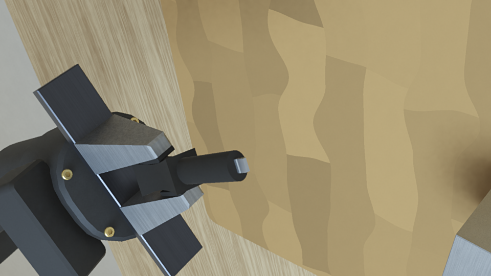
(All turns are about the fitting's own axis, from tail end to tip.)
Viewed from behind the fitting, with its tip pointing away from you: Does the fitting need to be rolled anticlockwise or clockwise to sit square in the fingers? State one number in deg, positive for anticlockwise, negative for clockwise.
-17
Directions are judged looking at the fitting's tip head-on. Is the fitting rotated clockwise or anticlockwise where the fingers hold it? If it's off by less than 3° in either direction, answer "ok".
Clockwise
